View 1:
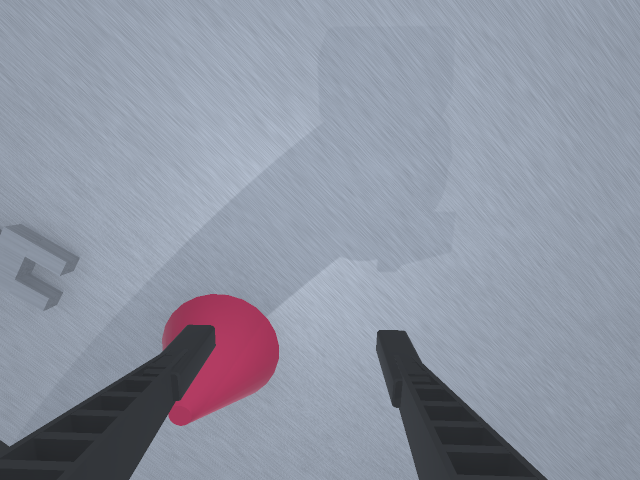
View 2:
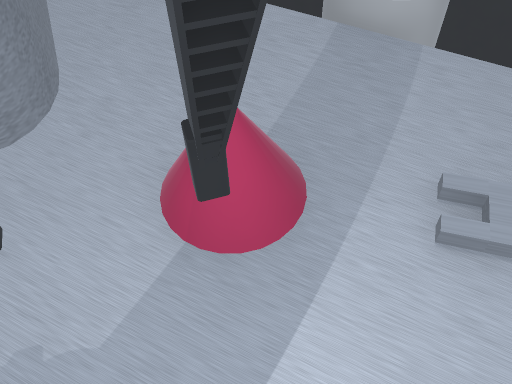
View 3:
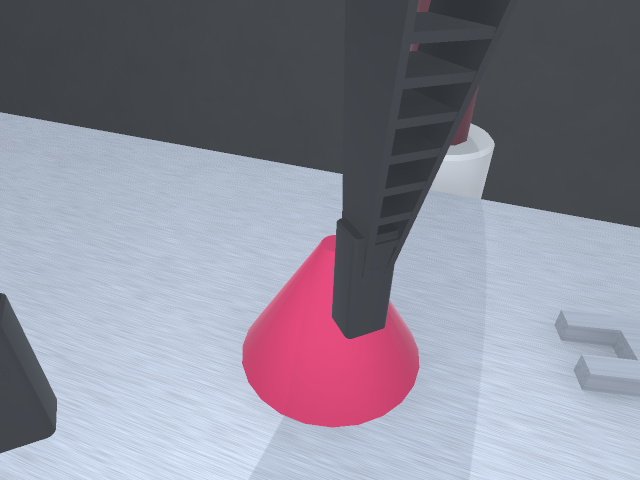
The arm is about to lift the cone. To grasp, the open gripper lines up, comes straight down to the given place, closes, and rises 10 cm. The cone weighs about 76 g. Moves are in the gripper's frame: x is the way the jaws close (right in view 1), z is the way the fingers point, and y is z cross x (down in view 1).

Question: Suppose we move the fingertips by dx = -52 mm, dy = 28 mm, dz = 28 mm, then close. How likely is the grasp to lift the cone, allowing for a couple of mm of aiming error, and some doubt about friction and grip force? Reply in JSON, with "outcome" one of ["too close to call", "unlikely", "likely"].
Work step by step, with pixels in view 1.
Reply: Open fingertips: (136, 354) and (259, 358)
Their height above the table: 32 mm
Way in: clear.
The fingers overlap it by 7 mm from their tips.
They meet a corner or a slope.
That's too steep for friction to hold.
Answer: {"outcome": "unlikely"}
